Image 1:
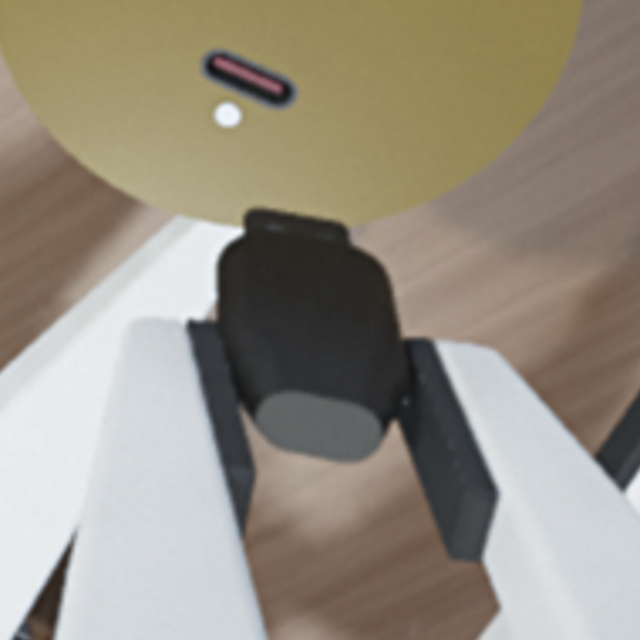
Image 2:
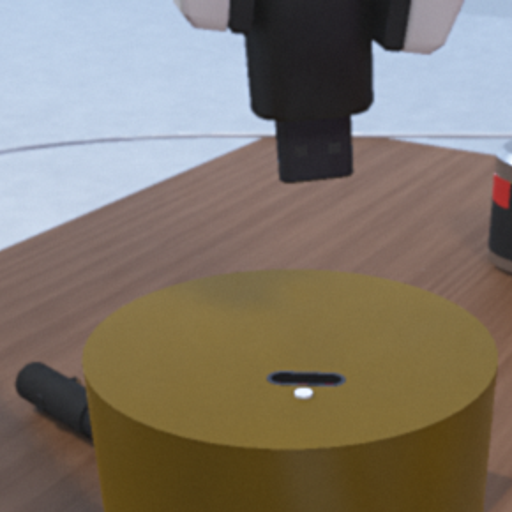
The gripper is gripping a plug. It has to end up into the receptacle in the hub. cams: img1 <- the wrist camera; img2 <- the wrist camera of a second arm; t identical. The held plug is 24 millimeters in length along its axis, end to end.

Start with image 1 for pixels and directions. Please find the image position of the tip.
[295, 225]

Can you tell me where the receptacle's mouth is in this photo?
[248, 79]

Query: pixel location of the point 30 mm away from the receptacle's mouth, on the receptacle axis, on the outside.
[281, 274]

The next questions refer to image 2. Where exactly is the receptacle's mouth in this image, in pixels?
[306, 378]

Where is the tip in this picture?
[316, 177]

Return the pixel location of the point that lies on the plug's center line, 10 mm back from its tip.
[311, 80]

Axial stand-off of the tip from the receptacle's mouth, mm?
23.8 mm

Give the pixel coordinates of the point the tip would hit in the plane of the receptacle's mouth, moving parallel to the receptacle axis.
[318, 375]

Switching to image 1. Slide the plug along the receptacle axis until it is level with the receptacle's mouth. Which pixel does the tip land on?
[267, 76]

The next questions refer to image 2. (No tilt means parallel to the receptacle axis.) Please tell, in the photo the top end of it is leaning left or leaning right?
left

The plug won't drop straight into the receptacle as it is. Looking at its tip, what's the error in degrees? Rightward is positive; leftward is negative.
+3°

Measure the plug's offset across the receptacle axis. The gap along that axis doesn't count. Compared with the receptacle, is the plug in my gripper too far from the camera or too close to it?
It's too far from the camera.

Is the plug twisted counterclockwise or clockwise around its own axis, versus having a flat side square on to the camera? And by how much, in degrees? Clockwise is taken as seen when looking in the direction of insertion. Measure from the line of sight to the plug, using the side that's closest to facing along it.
14° counterclockwise

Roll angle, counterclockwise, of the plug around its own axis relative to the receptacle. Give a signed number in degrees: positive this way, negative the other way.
19
